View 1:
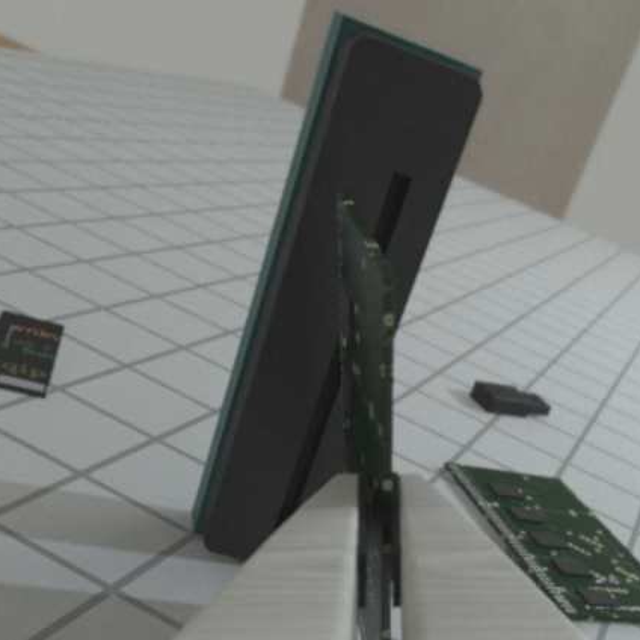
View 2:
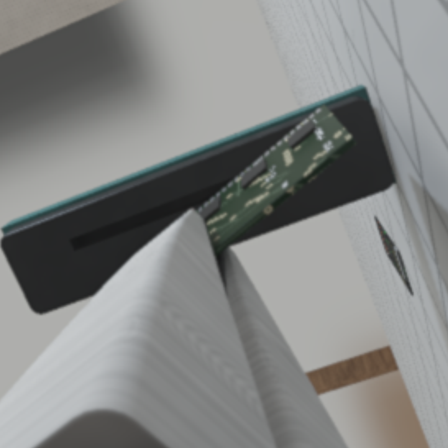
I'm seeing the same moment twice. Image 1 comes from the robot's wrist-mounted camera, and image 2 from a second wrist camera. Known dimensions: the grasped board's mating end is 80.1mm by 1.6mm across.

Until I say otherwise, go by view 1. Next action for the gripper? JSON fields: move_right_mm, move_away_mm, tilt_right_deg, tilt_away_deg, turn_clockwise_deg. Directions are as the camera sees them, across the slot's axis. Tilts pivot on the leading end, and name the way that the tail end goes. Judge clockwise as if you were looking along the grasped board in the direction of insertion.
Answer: {"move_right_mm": 0.7, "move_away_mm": 0.1, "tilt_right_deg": 2, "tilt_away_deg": 1, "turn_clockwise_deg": 19}
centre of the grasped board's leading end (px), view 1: [345, 402]
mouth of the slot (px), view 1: [336, 370]
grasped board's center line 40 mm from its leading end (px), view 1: [378, 505]
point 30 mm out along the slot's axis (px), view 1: [362, 435]
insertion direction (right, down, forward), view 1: [-0.21, -0.55, 0.81]
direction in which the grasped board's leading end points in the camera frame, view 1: [-0.17, -0.54, 0.82]
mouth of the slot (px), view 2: [204, 195]
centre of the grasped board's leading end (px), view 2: [202, 209]
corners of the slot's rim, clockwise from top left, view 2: [69, 239], [343, 135], [348, 148], [74, 251]
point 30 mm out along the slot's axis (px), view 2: [196, 220]
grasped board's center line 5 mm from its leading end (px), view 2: [201, 214]
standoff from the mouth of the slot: 15.7 mm
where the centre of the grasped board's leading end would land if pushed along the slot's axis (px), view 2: [206, 197]
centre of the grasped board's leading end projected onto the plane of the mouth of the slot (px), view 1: [333, 371]
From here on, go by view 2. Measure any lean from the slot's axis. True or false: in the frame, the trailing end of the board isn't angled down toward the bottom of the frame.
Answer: False
